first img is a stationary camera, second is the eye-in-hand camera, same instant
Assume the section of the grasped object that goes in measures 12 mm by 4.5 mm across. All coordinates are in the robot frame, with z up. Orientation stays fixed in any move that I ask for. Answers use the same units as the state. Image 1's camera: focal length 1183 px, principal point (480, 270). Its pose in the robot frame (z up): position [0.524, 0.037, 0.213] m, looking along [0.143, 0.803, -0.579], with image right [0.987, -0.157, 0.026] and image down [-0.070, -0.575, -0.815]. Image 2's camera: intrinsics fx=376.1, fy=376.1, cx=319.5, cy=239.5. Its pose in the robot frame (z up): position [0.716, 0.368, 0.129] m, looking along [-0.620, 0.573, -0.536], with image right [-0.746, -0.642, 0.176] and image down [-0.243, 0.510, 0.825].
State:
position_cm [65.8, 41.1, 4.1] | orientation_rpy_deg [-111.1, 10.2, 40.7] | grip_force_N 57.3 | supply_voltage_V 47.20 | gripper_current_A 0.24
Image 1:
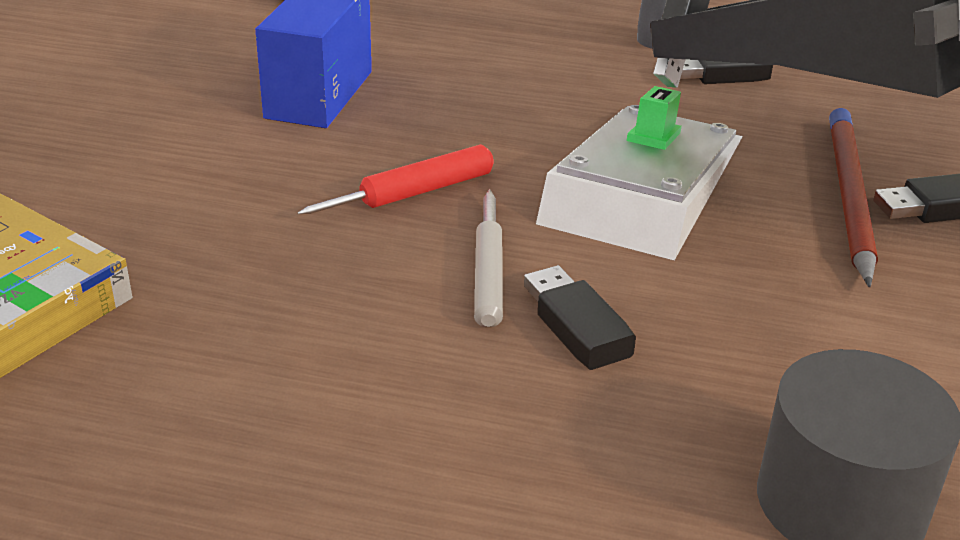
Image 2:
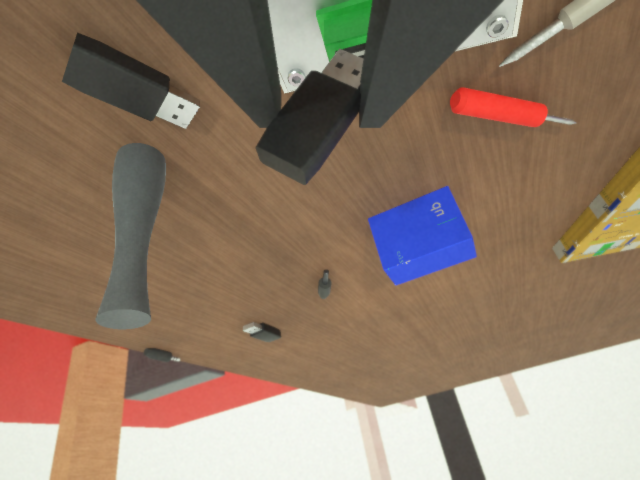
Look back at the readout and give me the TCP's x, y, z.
[65.8, 41.1, 4.1]

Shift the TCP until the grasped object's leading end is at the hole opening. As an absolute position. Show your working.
Now at [65.8, 41.1, 4.1]
Move by [-0.1, 0.0, -0.5]
x: 65.8 - 0.1 = 65.7
y: 41.1 + 0.0 = 41.1
z: 4.1 - 0.5 = 3.6
=> [65.7, 41.1, 3.6]

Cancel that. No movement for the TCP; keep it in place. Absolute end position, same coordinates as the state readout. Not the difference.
[65.8, 41.1, 4.1]
